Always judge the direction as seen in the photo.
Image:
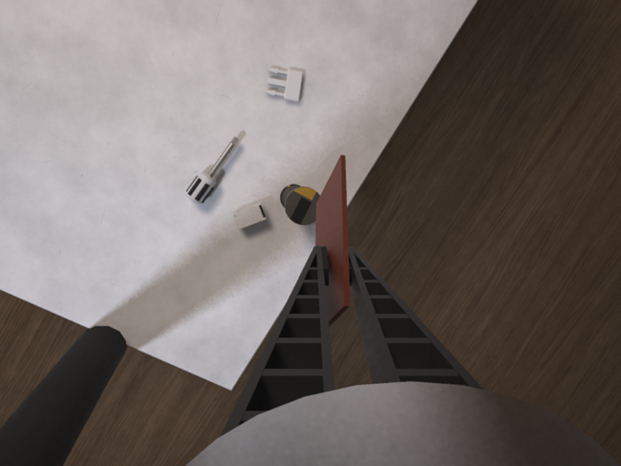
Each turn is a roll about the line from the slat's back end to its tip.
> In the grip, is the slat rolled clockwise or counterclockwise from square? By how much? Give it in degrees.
17° clockwise
